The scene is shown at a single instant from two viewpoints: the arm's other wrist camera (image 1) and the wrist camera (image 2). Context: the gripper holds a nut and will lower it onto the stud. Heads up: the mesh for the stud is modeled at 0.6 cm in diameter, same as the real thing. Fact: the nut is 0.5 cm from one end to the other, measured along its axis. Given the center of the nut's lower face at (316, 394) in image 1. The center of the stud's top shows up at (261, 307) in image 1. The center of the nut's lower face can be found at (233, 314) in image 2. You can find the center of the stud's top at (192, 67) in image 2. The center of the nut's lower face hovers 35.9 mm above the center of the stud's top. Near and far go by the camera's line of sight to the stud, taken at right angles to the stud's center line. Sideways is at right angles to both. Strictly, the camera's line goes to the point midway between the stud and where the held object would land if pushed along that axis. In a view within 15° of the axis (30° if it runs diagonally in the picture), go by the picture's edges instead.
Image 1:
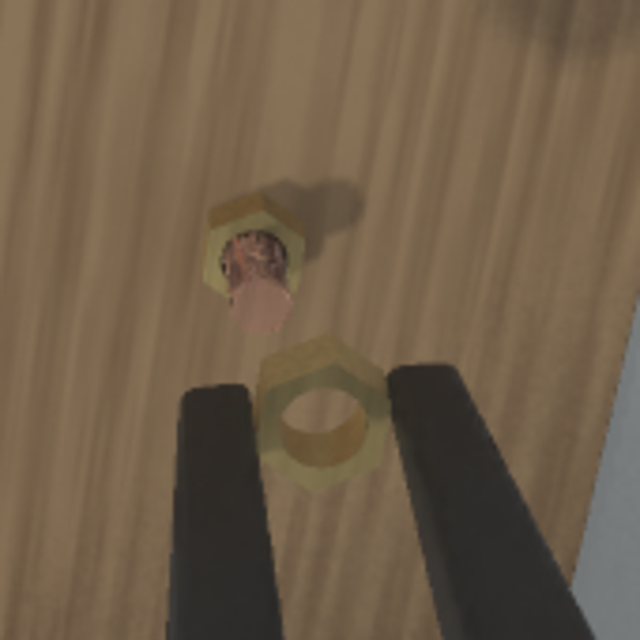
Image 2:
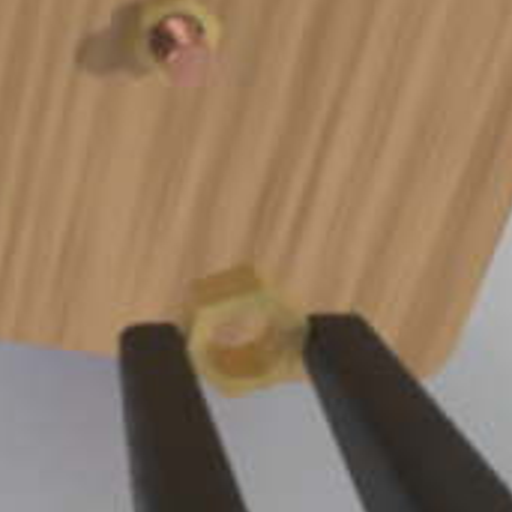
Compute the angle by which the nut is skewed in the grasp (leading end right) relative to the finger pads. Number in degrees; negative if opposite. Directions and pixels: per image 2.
0

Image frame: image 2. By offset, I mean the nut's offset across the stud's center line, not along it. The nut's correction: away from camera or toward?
Toward the camera.

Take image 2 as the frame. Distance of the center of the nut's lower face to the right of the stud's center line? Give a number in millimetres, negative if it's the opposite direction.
-6.7

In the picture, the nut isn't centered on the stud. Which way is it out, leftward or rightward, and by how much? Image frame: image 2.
Leftward, 6.7 mm
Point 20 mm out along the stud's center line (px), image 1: (278, 414)
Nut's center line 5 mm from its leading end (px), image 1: (323, 427)
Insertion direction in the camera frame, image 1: [-0.10, -0.32, 0.94]
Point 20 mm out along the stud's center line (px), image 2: (229, 133)
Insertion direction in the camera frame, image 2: [-0.04, -0.43, 0.90]
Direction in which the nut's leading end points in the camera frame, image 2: [-0.04, -0.43, 0.90]
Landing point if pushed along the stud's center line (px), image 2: (168, 156)
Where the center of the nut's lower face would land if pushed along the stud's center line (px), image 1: (279, 203)
